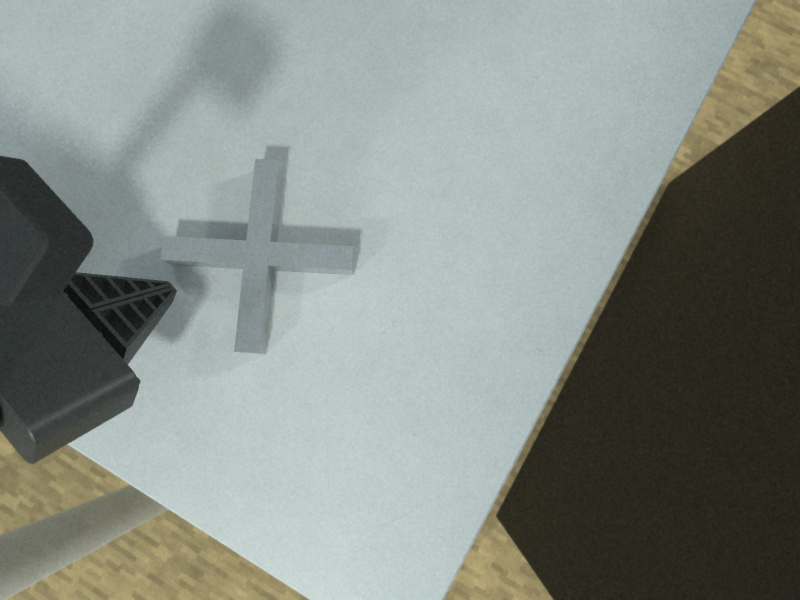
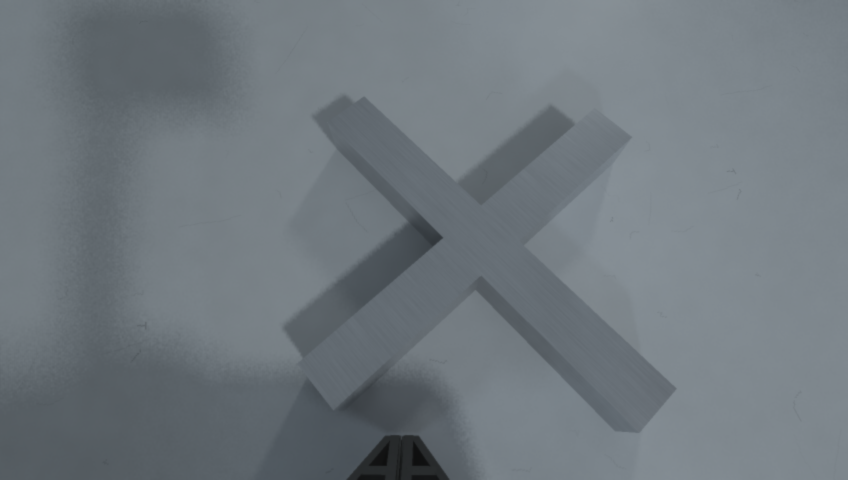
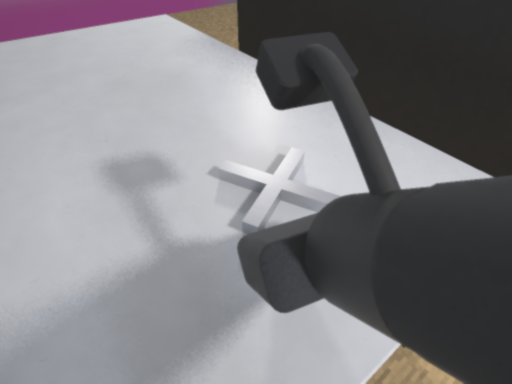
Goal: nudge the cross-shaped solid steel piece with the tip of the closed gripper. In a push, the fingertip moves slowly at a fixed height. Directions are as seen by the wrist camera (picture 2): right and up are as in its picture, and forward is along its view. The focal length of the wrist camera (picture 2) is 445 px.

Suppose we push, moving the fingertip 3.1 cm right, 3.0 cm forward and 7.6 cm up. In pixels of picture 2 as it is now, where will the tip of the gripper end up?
[490, 207]

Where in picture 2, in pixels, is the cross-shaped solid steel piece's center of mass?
[478, 248]

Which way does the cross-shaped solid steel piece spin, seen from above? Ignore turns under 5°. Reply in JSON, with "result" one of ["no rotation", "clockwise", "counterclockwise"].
{"result": "no rotation"}

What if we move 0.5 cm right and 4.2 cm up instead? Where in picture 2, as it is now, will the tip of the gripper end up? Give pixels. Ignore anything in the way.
[420, 312]

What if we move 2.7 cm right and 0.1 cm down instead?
[490, 455]
